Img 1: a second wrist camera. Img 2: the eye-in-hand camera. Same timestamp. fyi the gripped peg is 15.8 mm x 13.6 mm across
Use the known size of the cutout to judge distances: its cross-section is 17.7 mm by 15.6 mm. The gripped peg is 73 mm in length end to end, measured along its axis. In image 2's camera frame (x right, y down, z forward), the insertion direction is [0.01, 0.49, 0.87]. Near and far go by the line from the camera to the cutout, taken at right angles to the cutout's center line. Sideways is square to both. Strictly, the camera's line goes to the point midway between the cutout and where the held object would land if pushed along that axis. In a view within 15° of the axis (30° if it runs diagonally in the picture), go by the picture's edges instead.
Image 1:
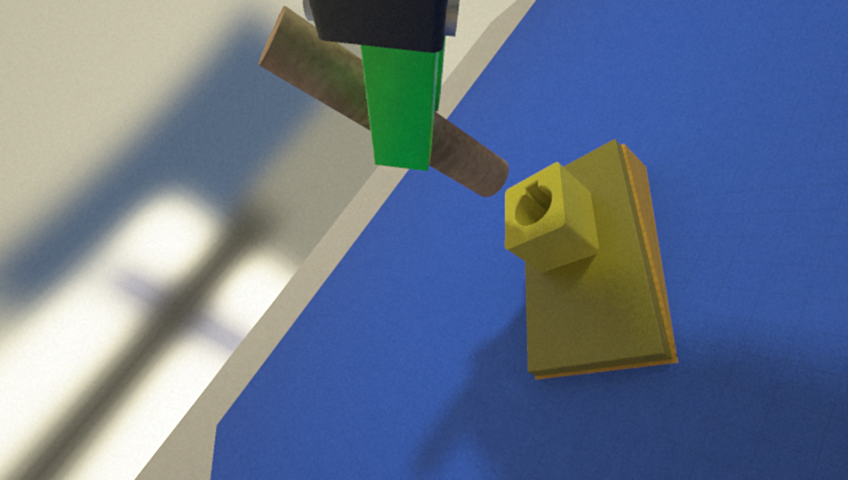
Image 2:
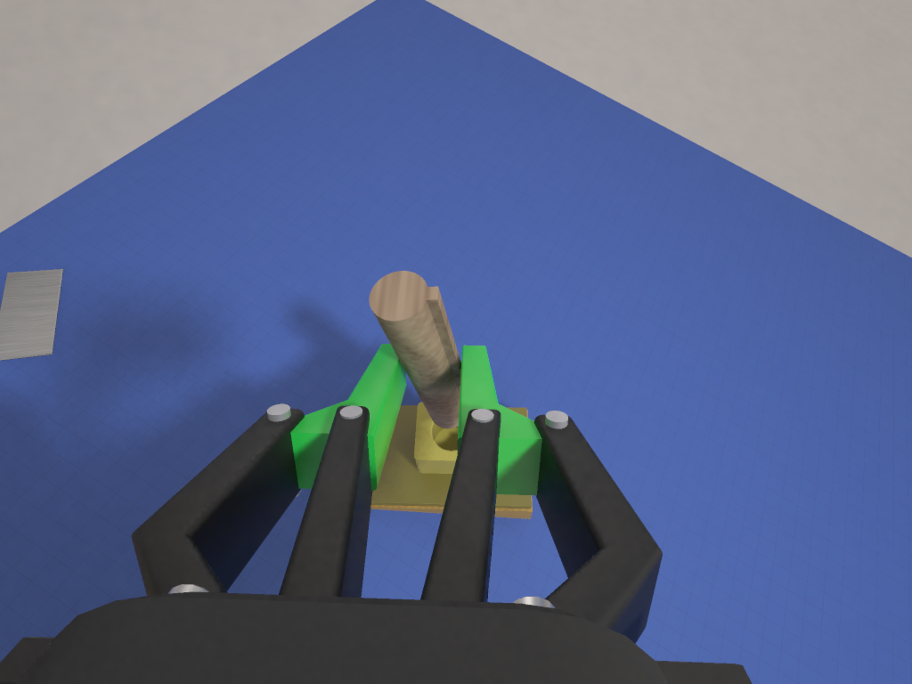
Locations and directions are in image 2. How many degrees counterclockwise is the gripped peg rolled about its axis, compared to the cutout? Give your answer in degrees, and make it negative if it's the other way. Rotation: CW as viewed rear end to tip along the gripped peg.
0
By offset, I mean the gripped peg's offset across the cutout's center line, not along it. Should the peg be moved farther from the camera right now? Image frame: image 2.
No
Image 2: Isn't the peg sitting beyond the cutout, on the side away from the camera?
Yes
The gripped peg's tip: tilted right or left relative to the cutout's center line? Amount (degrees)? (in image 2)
Right, 7°
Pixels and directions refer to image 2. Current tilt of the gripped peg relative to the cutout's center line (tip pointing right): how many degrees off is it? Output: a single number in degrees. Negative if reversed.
7
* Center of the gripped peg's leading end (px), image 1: (492,177)
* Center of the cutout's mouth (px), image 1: (531,205)
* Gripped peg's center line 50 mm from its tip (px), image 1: (360,93)
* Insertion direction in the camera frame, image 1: [0.75, 0.44, 0.49]
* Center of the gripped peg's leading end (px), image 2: (448,410)
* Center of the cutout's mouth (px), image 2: (451,430)
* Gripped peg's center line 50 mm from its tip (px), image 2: (419,343)
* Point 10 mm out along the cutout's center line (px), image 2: (450,422)
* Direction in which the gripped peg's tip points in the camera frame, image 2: [0.14, 0.48, 0.86]
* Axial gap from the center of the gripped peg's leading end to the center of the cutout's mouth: 20 mm
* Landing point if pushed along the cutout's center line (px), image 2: (450,428)
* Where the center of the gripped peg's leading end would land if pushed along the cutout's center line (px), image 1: (529,207)
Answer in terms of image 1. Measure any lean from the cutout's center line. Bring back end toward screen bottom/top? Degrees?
Toward screen top, 4°
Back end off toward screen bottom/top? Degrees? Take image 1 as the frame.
Toward screen bottom, 4°
